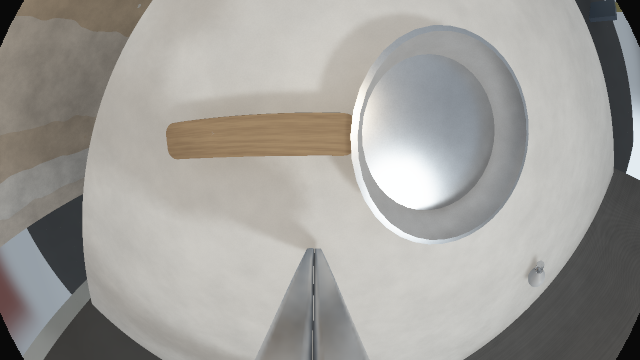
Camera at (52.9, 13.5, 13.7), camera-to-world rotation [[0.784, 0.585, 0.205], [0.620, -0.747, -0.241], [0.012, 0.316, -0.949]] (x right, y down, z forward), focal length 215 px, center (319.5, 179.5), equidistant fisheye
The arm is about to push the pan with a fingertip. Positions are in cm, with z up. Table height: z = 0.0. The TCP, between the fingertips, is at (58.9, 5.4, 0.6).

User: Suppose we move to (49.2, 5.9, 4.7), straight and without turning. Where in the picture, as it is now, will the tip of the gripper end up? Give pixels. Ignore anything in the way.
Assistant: (175, 193)

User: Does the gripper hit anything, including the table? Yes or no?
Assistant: No
